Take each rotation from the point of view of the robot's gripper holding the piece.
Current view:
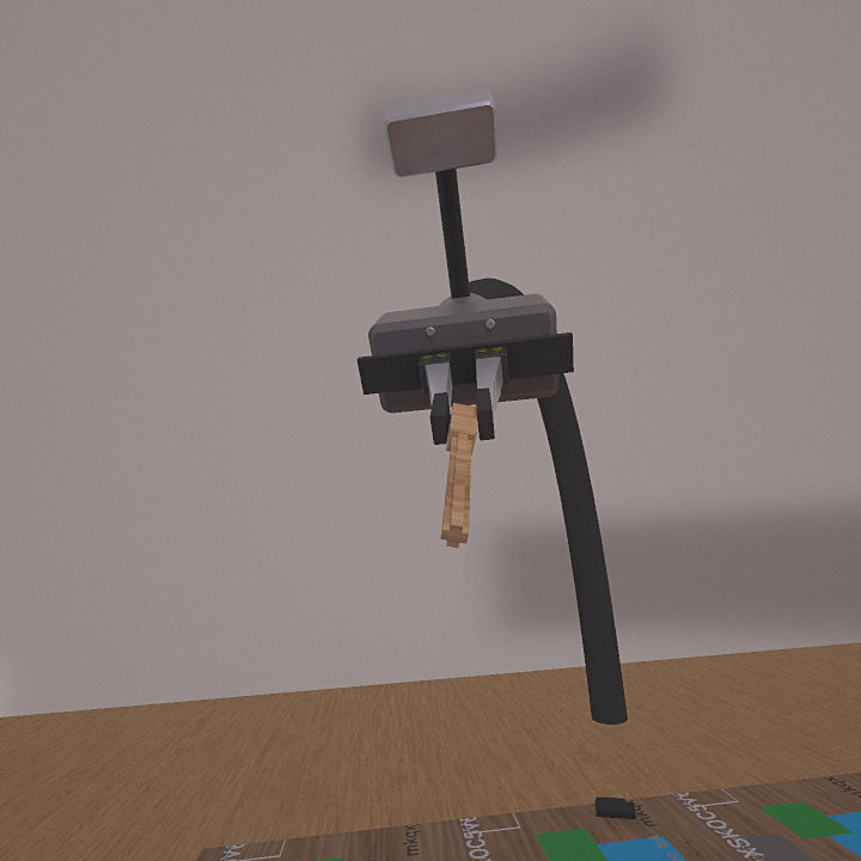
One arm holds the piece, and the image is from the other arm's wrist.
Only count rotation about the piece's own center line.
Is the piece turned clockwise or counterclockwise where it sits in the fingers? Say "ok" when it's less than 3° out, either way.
counterclockwise

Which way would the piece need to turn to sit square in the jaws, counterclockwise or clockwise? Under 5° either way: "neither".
clockwise
